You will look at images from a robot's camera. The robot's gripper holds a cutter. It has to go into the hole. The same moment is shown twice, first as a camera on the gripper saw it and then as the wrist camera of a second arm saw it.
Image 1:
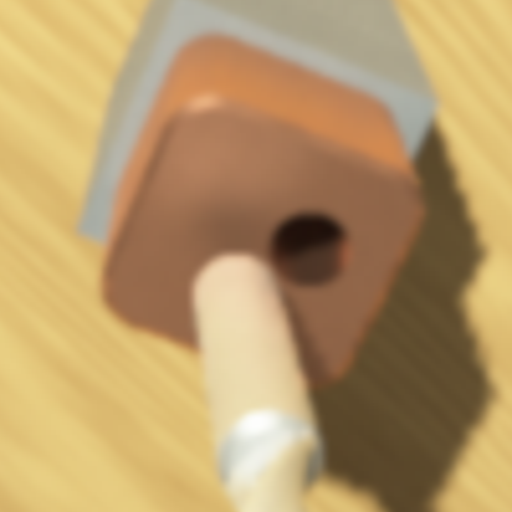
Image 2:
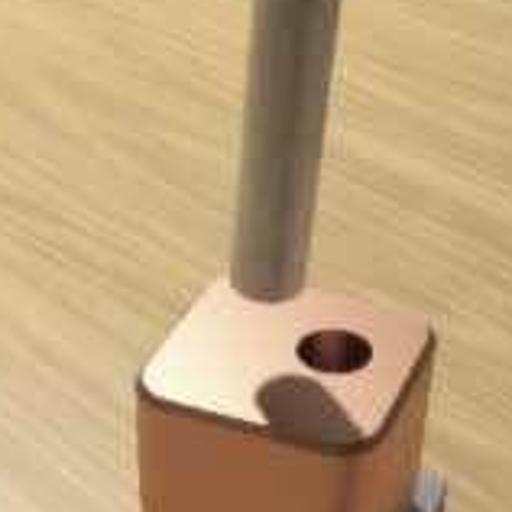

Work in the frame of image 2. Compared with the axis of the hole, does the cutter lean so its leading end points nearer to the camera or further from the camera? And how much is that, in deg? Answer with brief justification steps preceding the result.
If it were straight, the cutter would be seen about 56° from end-on
It's seen about 60° from end-on
Its rear end leans 60 - 56 = 4° further from the camera, so its leading end points nearer to the camera
So: nearer, 4 degrees
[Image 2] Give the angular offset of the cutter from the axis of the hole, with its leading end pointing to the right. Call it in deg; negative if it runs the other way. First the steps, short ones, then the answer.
Leading end at [266, 288]
30 mm back along its center line: [289, 68]
If it were straight, that would be at [273, 74]
The difference has a component of 15.1 px to the right
At about 8.41 px/mm, that's 15.1 / 8.41 = 1.8 mm
Its rear end leans asin(1.8 / 30) = 3° that way, so its leading end points to the left
So: -3
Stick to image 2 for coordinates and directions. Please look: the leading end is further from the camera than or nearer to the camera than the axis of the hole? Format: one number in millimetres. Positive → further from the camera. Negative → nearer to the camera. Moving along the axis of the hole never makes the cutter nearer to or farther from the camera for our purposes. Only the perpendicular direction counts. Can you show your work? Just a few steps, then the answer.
Image 2: leading end at [266, 288], hole at [334, 351]
Image 1: leading end at [235, 291], hole at [309, 249]
Let g be the gap along the axis, d the offset away from image 2's camera, and s the offset to the right in image 2
s ≈ -9.7 mm
In image 2 it looks 7.8 mm out along the axis: 0.81 g + 0.59 d + 0.02 s = 7.8
In image 1 it looks 3.9 mm out along the axis: 0.38 g - 0.9 d + 0.2 s = 3.9
Solving: g = 11.2 mm, d = -1.8 mm
So: -1.8
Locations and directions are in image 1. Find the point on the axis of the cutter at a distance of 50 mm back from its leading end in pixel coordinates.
[274, 477]
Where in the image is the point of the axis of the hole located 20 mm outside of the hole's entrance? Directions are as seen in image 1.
[318, 313]
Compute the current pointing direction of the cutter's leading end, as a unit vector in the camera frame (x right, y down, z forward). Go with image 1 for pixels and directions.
[-0.13, -0.39, 0.91]
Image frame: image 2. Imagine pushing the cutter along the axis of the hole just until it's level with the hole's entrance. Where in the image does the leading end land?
[263, 355]
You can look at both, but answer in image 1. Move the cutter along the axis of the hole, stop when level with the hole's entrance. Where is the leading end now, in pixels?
[234, 257]
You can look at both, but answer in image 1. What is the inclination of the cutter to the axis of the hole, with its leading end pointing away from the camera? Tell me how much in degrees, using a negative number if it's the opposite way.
3
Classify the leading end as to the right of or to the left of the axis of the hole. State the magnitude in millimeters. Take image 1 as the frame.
left, 9.9 mm
